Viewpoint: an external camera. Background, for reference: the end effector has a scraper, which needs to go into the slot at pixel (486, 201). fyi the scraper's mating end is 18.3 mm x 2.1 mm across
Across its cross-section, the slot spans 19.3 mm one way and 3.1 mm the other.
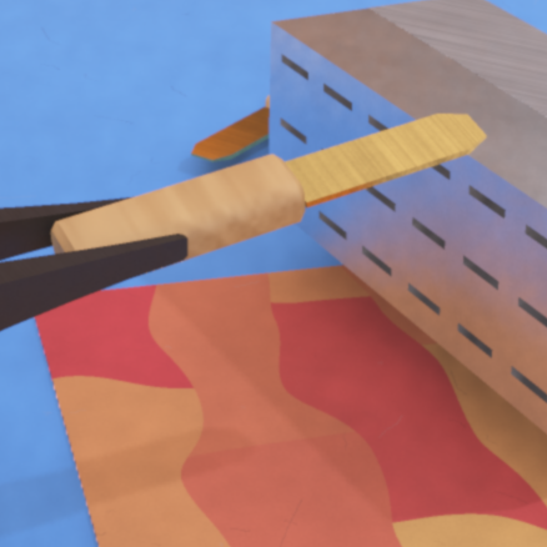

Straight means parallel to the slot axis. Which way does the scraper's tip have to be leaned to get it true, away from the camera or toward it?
Away
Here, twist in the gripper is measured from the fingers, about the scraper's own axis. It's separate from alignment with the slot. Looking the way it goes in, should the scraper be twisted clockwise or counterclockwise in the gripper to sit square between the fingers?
It should be twisted counterclockwise in the gripper.
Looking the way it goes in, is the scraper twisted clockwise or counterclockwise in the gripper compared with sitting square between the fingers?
It's twisted clockwise in the gripper.
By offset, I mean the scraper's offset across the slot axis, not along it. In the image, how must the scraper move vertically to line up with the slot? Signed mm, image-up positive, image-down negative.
-22.6 mm
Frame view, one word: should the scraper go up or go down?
down
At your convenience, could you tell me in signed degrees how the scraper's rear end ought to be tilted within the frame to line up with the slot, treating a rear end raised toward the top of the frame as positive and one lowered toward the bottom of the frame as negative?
+6°
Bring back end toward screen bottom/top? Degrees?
Toward screen top, 6°
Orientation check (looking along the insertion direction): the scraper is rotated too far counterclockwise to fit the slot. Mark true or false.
False
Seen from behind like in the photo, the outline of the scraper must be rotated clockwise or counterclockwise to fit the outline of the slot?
counterclockwise
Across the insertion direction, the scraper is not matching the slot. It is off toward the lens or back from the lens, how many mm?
Toward the lens, 13.0 mm.
